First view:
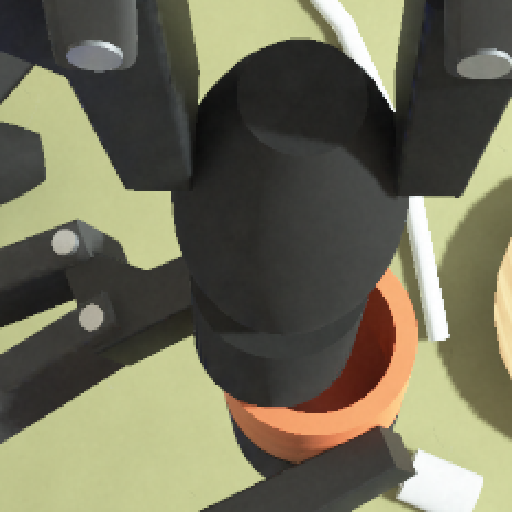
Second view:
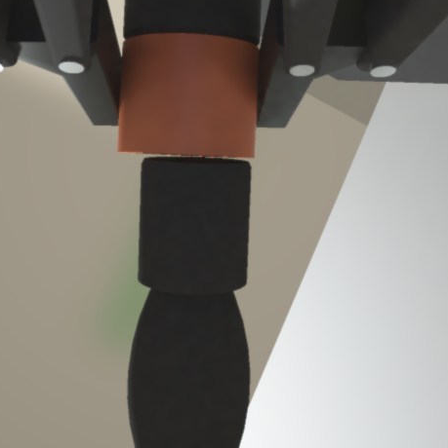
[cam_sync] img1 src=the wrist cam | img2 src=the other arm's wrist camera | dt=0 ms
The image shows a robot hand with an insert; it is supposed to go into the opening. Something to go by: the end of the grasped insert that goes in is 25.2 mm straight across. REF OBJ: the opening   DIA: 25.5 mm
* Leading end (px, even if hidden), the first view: (273, 332)
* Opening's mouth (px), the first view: (315, 334)
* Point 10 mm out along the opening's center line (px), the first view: (315, 317)
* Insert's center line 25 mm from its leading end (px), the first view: (280, 279)
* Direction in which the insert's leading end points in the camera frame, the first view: [-0.08, 0.33, 0.94]
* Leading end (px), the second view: (196, 159)
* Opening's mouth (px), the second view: (186, 155)
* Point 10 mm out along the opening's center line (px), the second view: (184, 197)
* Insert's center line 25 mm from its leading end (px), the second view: (192, 267)
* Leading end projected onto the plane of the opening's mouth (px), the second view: (196, 155)
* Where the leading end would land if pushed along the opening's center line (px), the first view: (273, 334)
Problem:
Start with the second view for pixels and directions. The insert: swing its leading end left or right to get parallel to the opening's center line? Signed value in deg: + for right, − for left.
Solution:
1
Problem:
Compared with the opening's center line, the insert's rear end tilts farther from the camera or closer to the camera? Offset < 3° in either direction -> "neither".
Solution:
Farther
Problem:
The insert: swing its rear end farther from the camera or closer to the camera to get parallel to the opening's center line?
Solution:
Closer
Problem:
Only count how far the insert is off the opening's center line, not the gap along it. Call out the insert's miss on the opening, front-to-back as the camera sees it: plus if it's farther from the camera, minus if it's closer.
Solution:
-6 mm
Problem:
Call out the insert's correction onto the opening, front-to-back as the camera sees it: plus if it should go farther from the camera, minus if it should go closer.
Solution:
+6 mm
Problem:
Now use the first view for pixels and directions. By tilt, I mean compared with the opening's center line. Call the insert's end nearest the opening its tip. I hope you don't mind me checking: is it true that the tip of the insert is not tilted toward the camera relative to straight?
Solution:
No
